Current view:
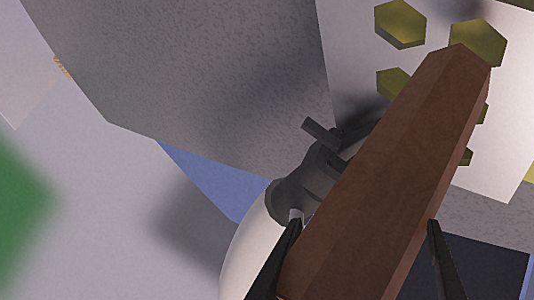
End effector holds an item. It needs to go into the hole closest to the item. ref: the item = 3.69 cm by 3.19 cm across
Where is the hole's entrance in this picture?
(476, 45)
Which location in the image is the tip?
(459, 73)
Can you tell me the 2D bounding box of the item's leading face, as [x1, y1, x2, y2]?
[430, 44, 489, 99]
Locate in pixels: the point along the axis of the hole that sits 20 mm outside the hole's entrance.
(468, 65)
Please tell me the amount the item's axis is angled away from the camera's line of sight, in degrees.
37°
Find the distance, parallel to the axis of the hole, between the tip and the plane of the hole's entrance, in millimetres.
27 mm
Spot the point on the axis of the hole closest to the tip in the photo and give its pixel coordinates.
(464, 74)
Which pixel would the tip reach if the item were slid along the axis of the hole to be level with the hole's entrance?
(471, 44)
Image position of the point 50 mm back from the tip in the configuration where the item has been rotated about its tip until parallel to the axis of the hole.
(427, 146)
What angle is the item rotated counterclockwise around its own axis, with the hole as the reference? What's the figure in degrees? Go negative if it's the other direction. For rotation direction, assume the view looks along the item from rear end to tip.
7
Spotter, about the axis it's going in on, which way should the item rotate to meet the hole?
Clockwise
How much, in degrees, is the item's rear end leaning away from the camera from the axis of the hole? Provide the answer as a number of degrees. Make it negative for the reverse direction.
-4
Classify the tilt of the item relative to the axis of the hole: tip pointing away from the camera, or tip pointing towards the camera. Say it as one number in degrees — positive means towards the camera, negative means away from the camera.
-4
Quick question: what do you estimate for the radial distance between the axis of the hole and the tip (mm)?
3 mm
